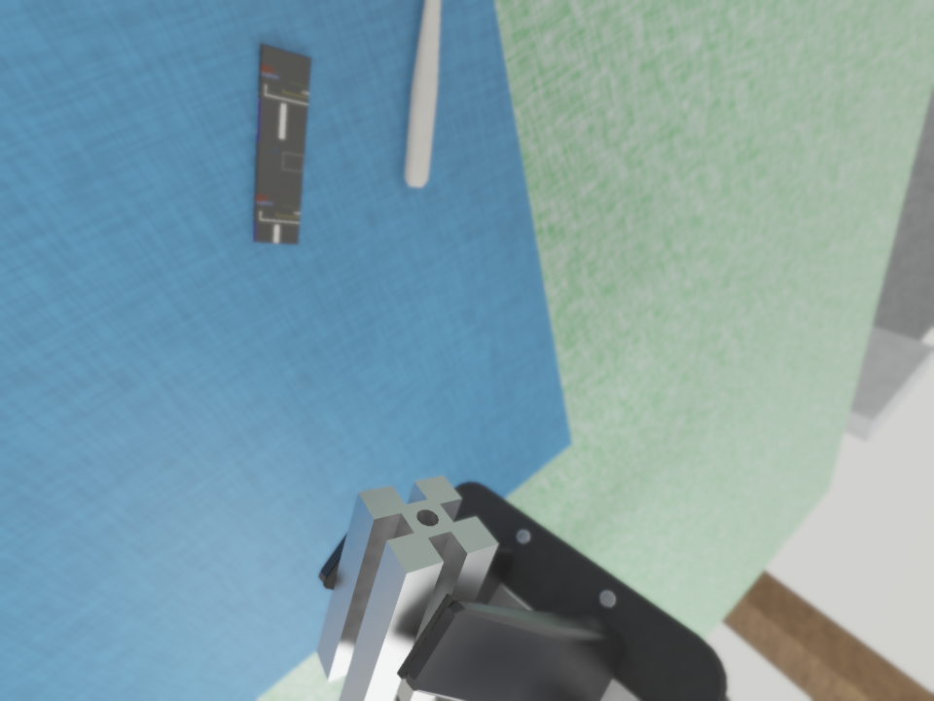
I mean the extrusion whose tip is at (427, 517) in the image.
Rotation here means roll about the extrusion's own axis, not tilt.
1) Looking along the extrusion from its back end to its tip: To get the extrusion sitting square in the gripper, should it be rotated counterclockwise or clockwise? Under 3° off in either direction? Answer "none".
Clockwise
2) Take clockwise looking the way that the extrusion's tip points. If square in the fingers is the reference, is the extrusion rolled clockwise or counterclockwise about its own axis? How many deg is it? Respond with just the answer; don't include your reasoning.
10.3° counterclockwise
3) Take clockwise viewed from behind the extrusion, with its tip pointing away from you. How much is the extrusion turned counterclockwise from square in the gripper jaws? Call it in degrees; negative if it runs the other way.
10.3
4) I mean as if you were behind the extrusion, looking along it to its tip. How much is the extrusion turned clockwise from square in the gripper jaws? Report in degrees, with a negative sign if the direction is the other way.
-10.3
